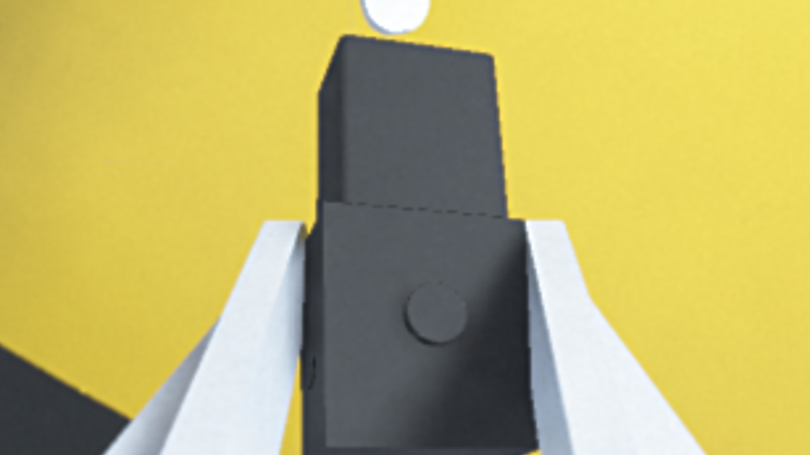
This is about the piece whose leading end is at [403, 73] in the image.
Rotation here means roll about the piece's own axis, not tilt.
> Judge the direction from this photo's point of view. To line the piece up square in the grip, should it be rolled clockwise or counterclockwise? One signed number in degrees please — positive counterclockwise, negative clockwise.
18.0
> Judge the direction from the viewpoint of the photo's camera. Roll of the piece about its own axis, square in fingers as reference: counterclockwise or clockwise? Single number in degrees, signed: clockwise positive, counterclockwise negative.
18.0
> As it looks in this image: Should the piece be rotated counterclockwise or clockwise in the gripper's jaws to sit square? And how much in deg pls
Counterclockwise, 18.0°
